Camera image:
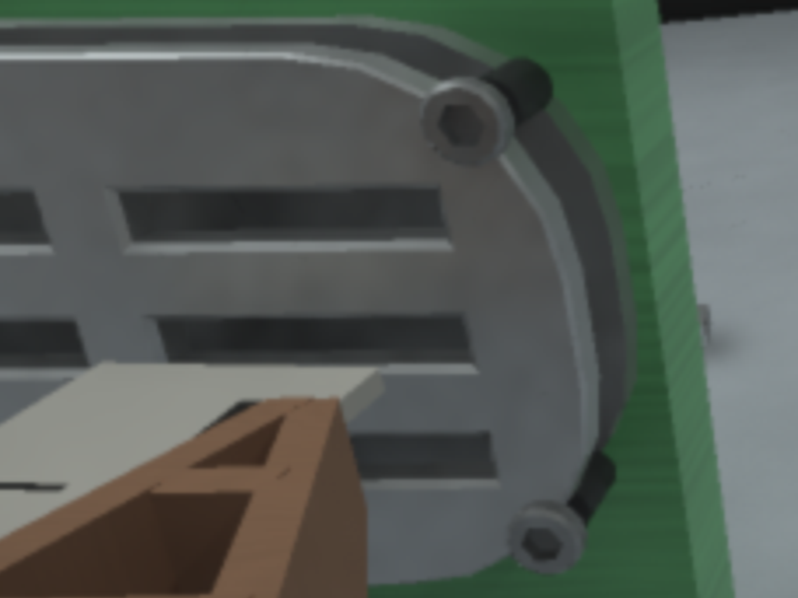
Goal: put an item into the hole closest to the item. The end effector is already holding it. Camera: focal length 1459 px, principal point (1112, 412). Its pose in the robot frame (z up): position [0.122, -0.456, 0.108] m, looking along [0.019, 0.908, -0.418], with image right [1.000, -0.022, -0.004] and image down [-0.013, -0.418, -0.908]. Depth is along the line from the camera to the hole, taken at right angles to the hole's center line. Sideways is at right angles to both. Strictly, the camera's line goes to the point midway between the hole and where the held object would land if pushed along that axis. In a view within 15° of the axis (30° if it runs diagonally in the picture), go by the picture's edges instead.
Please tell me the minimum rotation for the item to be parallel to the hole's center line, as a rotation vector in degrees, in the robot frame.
[-2, 0, 6]
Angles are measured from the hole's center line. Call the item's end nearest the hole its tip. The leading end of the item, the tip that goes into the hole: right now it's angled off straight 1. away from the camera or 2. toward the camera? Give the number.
2
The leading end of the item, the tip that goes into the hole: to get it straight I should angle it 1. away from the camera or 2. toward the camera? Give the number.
1
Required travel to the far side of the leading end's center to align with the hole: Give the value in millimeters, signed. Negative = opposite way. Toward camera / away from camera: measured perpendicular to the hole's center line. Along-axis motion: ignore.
-2
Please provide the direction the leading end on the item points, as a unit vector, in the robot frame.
[0.10, 0.99, 0.04]
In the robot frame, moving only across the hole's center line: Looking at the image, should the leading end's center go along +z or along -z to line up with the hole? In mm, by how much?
0 mm
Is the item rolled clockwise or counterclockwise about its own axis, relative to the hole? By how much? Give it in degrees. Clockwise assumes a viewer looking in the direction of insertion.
0.5° counterclockwise
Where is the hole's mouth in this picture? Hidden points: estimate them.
(311, 344)
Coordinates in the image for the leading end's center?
(244, 375)
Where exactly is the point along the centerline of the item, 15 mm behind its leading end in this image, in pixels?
(122, 463)
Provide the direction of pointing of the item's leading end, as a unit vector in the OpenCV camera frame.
[0.08, -0.45, 0.89]
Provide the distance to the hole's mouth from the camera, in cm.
14.5 cm
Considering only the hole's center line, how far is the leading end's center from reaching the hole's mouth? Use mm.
6 mm
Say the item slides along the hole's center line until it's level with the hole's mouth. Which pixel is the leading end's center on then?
(281, 347)
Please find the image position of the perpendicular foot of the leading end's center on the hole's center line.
(276, 372)
